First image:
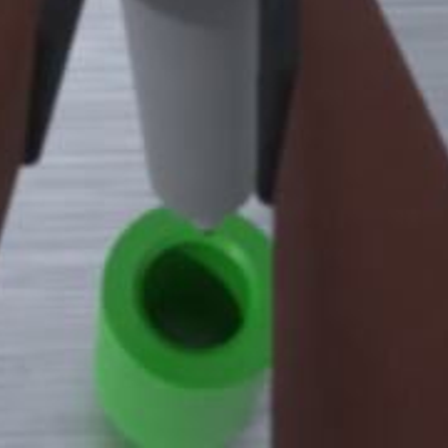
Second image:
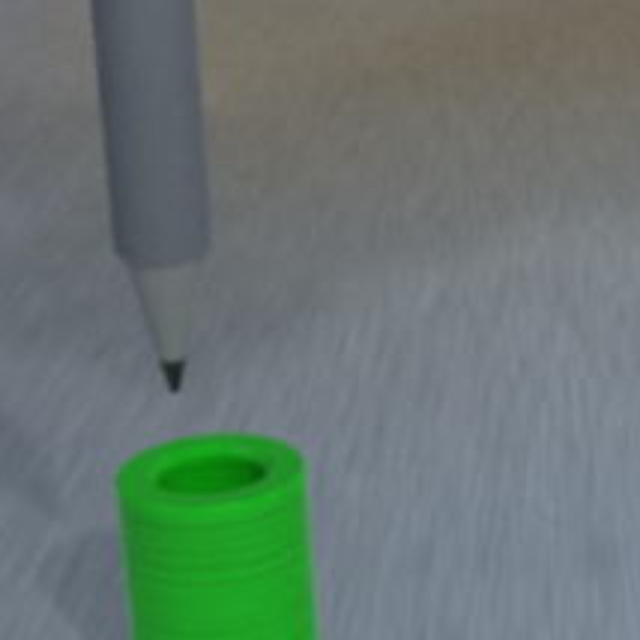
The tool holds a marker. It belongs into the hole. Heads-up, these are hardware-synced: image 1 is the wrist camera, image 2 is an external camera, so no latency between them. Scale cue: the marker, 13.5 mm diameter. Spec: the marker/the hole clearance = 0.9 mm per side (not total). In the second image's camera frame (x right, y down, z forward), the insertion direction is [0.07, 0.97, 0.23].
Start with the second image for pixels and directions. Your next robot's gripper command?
Swing the marker's upper end 7 degrees further from the camera, pivoting on its lower end. Shift the marker 3.9 mm to the right and 1.7 mm nearer to the camera. Then push it straight in.
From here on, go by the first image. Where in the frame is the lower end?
[208, 231]
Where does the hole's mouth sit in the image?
[196, 291]
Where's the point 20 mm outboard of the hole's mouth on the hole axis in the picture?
[211, 236]
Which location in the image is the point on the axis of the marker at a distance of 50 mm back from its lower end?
[195, 64]
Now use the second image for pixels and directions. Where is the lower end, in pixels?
[175, 391]
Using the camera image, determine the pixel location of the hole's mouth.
[210, 468]
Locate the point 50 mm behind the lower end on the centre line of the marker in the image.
[146, 51]
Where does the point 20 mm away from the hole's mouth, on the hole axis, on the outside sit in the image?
[198, 333]
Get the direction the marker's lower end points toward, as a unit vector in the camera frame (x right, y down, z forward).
[0.04, 0.93, 0.36]
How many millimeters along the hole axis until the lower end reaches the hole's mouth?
11.3 mm
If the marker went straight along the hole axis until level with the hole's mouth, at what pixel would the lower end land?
[182, 466]
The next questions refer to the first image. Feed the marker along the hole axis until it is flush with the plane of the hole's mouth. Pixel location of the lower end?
[200, 262]
